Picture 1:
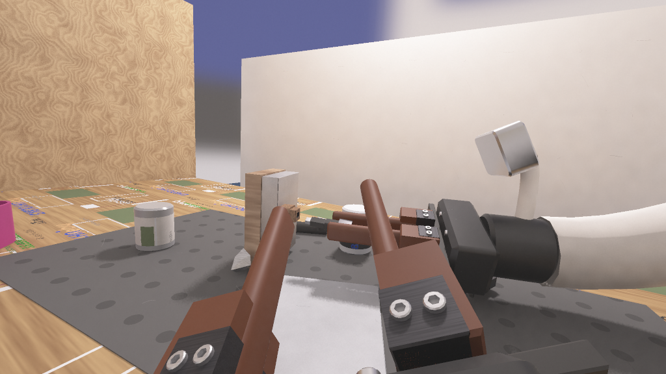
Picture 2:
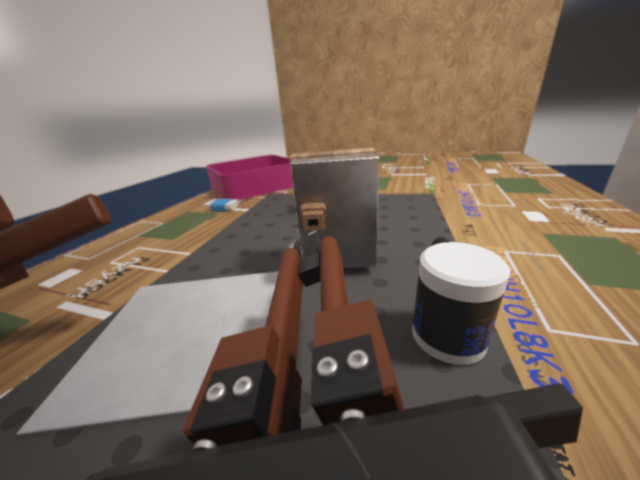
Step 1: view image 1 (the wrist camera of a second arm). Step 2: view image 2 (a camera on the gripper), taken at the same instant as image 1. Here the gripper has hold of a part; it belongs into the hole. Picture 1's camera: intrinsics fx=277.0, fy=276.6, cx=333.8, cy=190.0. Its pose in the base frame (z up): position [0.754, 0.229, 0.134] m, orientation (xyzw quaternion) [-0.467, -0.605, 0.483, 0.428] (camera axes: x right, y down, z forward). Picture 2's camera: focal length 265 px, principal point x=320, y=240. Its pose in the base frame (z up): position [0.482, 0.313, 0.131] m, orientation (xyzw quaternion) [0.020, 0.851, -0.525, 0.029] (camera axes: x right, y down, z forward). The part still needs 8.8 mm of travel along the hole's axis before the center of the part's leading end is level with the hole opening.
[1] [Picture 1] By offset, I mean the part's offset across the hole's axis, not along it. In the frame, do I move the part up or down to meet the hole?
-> up
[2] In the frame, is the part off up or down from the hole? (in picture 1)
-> down
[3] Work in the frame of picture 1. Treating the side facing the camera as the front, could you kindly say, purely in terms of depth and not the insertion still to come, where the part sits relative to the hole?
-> Behind it
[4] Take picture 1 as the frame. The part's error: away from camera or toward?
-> Away from the camera.
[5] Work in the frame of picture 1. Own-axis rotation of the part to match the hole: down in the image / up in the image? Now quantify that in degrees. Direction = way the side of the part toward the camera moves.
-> Hard to tell from this view: probably between 42.0 degrees up and 12.0 degrees up. A closer look or another angle would help.
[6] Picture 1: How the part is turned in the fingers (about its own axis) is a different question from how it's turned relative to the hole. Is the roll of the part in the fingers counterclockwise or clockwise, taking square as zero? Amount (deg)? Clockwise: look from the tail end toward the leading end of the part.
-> Hard to tell from this view: probably between 19.0 degrees clockwise and 12.0 degrees counterclockwise. A closer look or another angle would help.
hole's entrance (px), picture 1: x=297, y=214
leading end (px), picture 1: x=305, y=220
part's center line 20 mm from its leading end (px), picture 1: x=324, y=223
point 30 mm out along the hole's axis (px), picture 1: x=326, y=218
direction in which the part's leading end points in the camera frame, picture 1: [-0.97, -0.16, 0.17]
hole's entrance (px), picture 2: x=313, y=222
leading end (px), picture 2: x=313, y=234
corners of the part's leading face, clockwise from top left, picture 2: x=308, y=233, x=315, y=230, x=318, y=234, x=310, y=237
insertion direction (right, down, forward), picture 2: [0.00, -0.45, 0.89]
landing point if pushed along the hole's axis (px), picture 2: x=313, y=228
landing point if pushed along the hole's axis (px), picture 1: x=297, y=219
